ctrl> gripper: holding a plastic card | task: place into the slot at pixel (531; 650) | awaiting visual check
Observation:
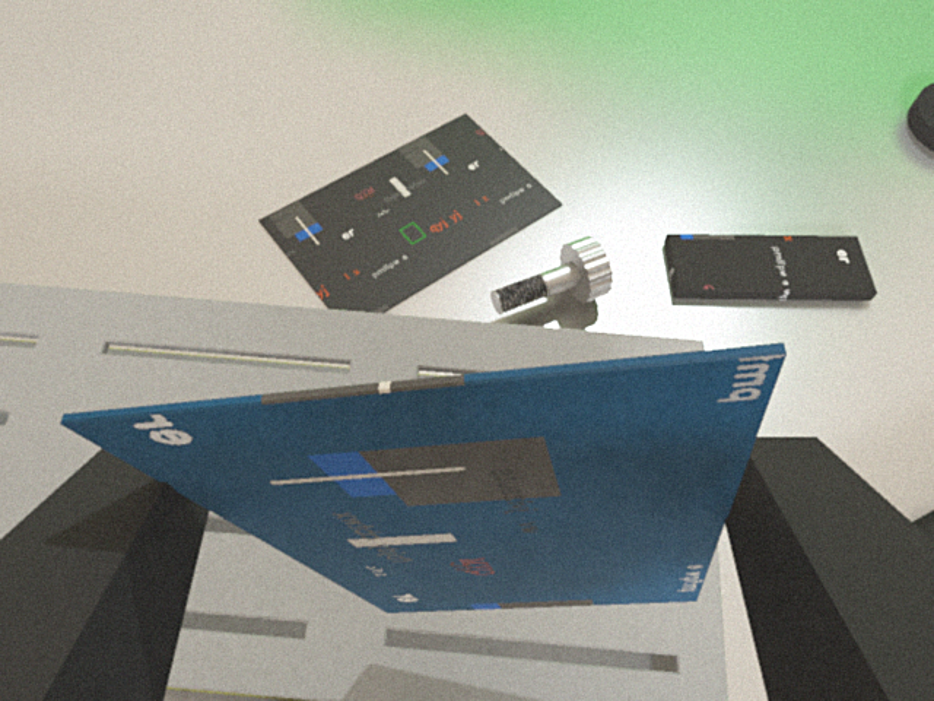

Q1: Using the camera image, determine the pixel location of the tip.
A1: (535, 605)
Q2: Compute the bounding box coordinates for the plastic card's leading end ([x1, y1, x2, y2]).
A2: [395, 596, 688, 613]
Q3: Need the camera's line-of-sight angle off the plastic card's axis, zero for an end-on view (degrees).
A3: 12
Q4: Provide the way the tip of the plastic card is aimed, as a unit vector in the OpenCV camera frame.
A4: [0.21, 0.48, 0.85]
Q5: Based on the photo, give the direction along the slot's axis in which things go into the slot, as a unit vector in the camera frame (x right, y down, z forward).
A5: [-0.02, 0.42, 0.91]
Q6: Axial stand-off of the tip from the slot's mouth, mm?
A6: Can't tell exactly when looking along the axis: roughly 12 to 28 mm. A look from the side would settle it.
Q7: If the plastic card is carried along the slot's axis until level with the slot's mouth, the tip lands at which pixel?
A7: (526, 614)
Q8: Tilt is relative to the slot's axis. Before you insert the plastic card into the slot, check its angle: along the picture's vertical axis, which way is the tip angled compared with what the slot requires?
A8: Down
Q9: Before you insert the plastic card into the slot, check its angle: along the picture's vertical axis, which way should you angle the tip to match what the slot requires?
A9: Up
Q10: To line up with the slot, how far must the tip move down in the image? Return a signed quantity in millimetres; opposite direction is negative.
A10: 6.5
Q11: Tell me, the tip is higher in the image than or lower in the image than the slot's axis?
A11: higher
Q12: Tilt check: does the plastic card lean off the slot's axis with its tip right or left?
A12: right
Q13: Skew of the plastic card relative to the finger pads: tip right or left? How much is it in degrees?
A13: 12° right
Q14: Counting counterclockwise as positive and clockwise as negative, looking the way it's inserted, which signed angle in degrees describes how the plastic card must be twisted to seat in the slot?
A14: -5°
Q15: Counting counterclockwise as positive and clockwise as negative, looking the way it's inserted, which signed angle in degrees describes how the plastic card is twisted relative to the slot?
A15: 5°
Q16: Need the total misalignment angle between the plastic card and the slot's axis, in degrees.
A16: 14
